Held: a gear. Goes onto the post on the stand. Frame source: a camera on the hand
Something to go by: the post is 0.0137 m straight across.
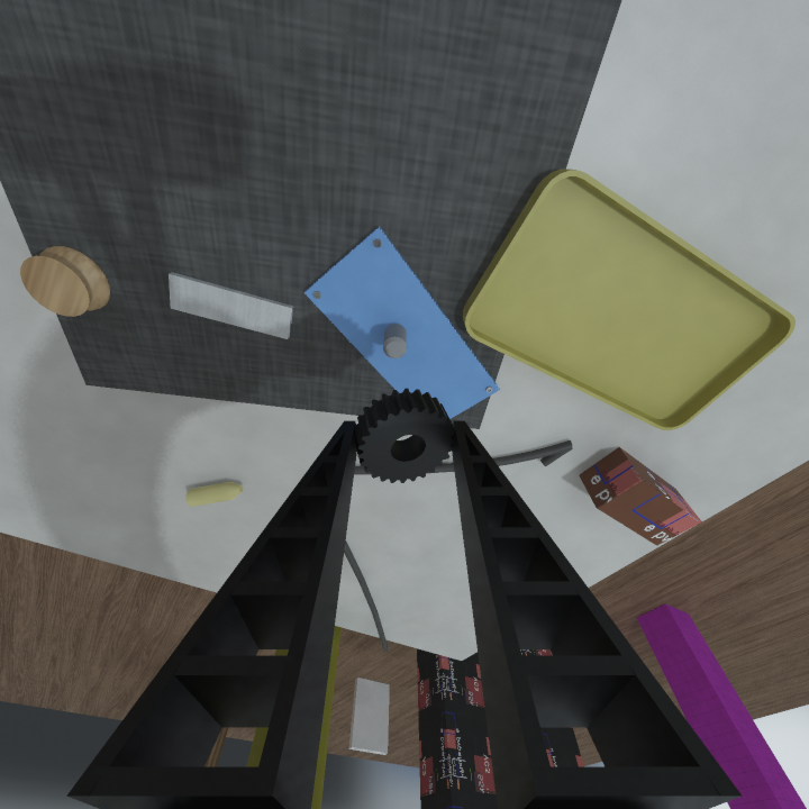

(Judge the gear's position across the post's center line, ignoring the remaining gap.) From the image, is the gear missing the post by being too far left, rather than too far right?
No
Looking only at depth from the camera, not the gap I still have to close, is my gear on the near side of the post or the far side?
It's on the far side.
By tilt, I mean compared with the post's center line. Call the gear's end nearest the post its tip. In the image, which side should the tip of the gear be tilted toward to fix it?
Right
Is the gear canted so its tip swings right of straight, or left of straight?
Left
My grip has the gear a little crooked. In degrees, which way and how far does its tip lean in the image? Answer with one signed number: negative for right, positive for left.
13°
